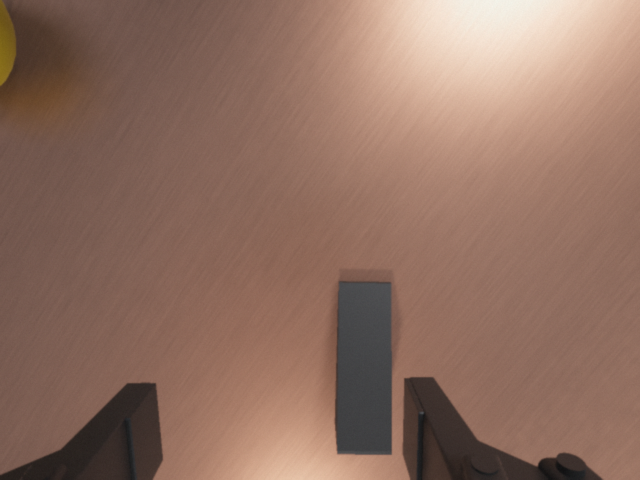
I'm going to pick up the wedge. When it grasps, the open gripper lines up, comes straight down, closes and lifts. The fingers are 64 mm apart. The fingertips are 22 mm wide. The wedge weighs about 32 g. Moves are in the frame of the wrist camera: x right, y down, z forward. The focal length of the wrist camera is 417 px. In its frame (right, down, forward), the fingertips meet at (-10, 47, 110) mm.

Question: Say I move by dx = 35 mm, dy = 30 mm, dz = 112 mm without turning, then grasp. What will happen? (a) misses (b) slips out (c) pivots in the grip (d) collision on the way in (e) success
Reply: e
